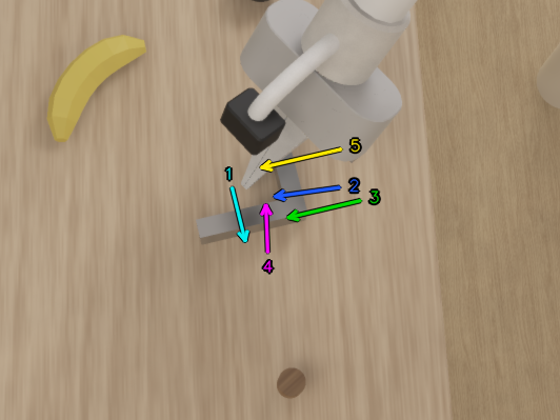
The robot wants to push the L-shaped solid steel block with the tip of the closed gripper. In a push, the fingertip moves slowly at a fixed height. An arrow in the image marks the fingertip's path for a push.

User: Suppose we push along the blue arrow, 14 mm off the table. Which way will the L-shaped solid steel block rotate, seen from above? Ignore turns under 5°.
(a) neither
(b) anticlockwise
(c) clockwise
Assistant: a
